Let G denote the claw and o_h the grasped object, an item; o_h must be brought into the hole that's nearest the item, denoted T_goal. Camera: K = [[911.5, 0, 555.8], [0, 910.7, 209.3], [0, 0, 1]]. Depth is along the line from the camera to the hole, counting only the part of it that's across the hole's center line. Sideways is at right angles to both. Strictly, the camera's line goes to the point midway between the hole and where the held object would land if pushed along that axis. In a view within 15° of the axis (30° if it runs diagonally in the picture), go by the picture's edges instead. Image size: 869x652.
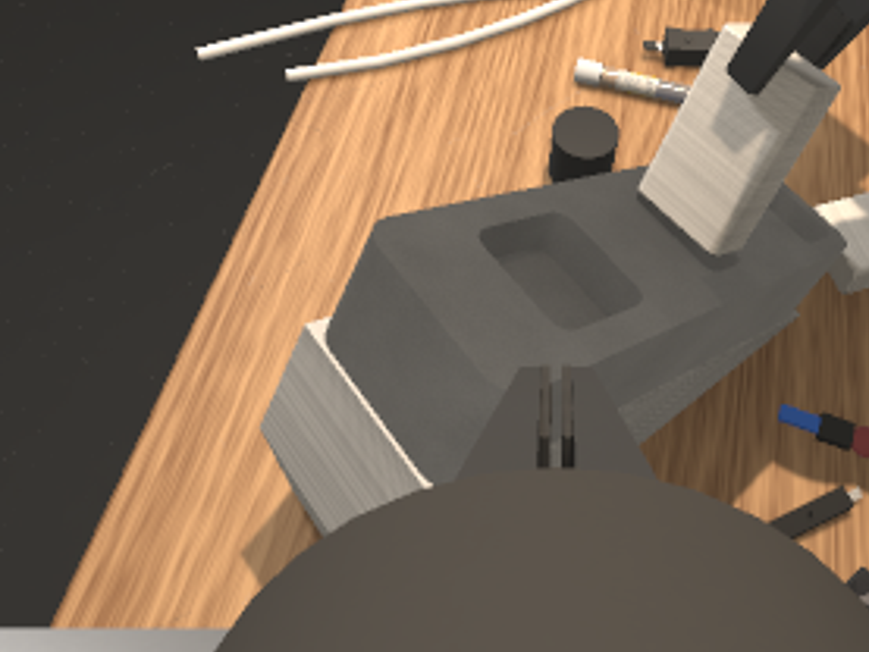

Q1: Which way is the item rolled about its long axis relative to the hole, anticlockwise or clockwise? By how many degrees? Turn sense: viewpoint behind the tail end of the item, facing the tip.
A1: 3° clockwise

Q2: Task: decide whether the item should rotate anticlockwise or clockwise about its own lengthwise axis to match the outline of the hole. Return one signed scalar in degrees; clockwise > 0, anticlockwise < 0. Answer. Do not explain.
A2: -3

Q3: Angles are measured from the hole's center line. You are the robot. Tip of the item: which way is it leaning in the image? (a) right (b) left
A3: a

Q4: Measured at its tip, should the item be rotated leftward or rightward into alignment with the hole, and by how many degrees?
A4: Leftward, 5°

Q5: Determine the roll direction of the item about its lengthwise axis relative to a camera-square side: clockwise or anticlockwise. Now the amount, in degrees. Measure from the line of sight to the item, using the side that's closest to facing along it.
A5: 25° clockwise

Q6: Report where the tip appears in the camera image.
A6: (688, 218)

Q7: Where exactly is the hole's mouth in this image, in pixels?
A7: (687, 228)

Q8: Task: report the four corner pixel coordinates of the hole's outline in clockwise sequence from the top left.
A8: (631, 194), (664, 186), (744, 261), (712, 274)

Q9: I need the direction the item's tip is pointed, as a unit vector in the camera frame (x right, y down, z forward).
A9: [-0.37, 0.78, 0.50]

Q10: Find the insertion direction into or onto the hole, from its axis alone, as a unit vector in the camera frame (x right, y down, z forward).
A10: [-0.44, 0.74, 0.52]

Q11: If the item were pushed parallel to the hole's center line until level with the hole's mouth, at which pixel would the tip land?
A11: (680, 230)

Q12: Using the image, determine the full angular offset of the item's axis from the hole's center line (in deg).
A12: 5
